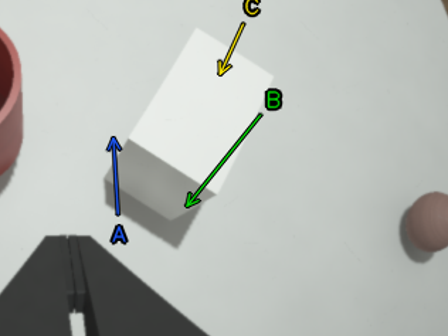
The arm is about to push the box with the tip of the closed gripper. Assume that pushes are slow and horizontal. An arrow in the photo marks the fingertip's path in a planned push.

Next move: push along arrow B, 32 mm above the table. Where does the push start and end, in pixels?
From (260, 115) to (187, 205)

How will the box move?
It slides, and turns clockwise by about 10° (seen from above).
